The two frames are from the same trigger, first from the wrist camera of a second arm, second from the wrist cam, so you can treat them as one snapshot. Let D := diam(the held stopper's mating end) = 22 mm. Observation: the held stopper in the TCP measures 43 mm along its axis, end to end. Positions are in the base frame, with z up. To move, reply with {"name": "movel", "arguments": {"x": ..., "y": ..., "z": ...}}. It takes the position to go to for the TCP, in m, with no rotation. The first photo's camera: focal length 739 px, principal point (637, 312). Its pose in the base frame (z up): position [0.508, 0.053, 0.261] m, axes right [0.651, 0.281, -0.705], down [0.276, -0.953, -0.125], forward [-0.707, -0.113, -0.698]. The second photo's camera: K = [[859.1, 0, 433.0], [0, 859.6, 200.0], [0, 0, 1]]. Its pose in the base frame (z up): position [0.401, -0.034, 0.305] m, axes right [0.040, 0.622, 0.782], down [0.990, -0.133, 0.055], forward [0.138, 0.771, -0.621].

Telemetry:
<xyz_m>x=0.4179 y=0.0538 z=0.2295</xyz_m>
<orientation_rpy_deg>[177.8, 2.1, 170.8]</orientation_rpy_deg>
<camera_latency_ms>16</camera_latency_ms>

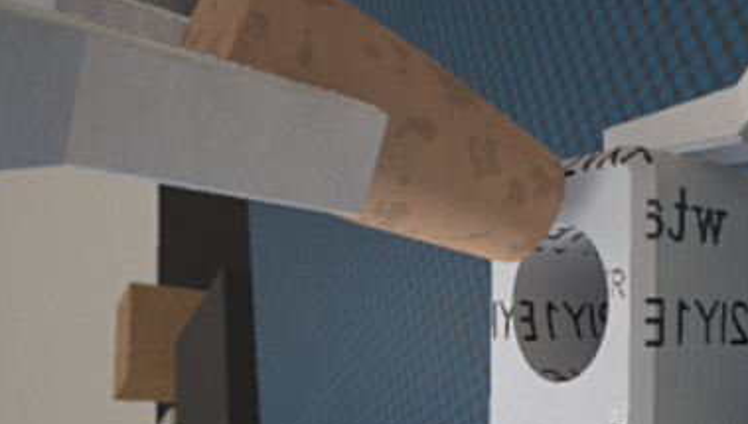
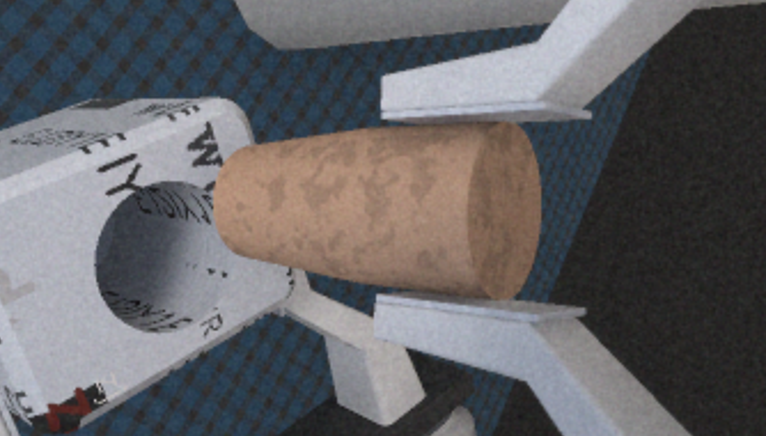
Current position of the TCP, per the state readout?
x=0.4179 y=0.0538 z=0.2295
